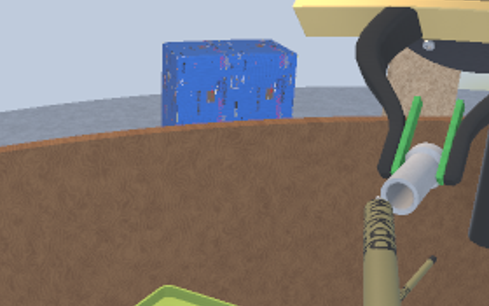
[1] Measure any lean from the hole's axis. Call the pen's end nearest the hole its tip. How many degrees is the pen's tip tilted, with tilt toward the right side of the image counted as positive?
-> -21°
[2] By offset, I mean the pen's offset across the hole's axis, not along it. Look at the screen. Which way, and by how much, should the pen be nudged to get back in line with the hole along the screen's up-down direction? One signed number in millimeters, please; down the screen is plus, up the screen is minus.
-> +2.5 mm
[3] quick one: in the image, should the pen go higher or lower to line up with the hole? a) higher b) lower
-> b
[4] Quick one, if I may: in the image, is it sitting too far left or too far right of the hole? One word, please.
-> left
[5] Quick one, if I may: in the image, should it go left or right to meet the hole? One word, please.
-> right
